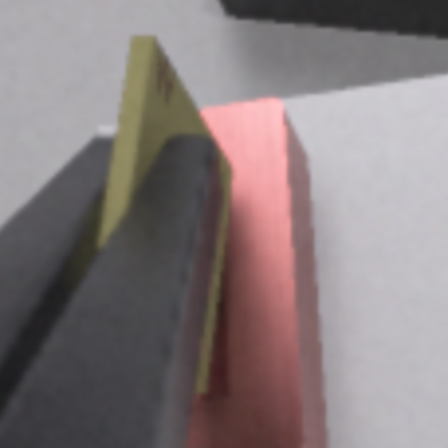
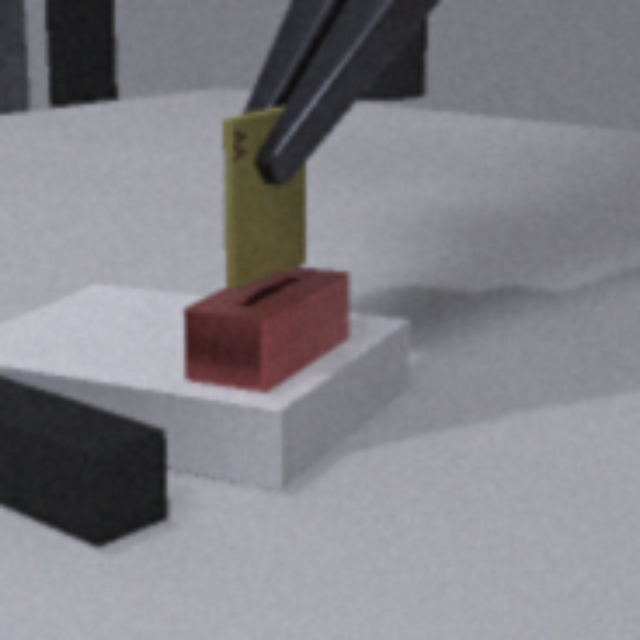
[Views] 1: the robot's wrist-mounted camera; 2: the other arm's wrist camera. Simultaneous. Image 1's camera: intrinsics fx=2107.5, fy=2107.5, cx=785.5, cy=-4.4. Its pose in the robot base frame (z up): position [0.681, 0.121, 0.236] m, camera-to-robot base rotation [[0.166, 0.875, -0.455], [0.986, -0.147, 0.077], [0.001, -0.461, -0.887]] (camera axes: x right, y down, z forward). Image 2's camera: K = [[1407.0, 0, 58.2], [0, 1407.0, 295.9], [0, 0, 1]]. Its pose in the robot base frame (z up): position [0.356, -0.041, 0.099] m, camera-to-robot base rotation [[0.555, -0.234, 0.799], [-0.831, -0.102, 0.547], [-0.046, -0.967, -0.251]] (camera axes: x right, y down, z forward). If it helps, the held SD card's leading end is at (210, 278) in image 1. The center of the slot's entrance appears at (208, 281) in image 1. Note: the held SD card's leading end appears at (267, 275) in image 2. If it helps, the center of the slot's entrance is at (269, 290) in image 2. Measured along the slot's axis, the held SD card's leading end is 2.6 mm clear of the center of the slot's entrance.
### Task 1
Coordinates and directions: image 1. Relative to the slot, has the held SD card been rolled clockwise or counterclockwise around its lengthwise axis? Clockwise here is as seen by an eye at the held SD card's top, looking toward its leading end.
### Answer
clockwise
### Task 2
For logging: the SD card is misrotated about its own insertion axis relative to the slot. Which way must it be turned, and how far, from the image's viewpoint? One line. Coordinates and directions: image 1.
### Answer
counterclockwise 10 degrees
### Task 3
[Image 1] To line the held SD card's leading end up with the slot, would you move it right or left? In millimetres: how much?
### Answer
1.0 mm left
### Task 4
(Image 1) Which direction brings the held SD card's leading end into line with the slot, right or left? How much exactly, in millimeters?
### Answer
1.0 mm left
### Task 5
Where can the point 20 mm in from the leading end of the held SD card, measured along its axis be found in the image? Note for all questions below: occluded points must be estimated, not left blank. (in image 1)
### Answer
(158, 206)
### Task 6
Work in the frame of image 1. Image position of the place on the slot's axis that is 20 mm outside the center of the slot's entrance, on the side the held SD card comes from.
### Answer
(156, 209)
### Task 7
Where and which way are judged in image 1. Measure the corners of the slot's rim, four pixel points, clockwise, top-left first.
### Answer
(190, 174), (215, 170), (226, 393), (199, 397)
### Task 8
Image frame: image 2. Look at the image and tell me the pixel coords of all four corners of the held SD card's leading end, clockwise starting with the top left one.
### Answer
(225, 287), (297, 263), (306, 264), (234, 289)
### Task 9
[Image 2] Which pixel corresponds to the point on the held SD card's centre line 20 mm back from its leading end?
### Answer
(266, 174)
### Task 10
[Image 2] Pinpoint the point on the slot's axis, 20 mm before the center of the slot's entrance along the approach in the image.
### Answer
(268, 188)
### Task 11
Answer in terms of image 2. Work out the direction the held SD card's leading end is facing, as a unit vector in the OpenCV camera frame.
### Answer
[0.05, 0.97, 0.25]
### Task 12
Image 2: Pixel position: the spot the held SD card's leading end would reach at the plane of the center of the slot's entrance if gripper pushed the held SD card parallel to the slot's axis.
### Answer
(267, 288)
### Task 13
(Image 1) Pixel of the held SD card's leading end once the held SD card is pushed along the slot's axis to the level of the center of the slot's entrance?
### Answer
(216, 287)
